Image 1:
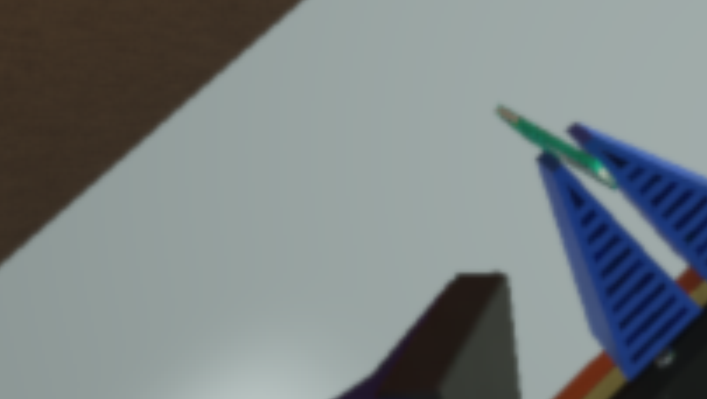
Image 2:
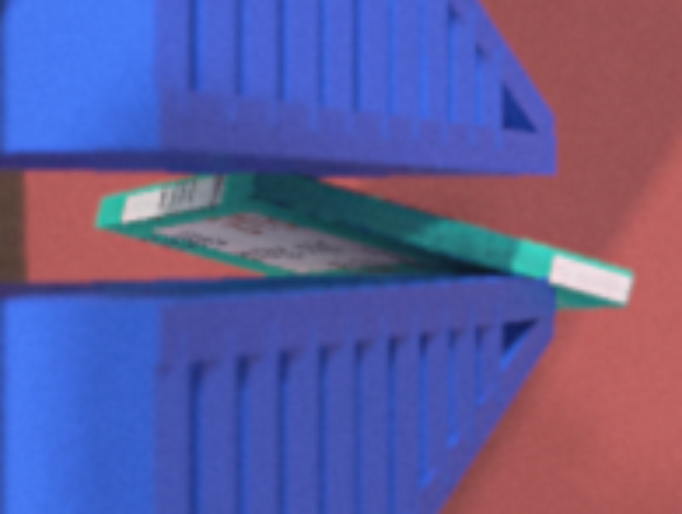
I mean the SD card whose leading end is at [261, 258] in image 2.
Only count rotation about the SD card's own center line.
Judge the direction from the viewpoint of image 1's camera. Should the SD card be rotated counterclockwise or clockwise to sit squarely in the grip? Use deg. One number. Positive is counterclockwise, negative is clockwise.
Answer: -15
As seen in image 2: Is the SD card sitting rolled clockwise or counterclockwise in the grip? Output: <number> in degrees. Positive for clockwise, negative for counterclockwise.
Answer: 15
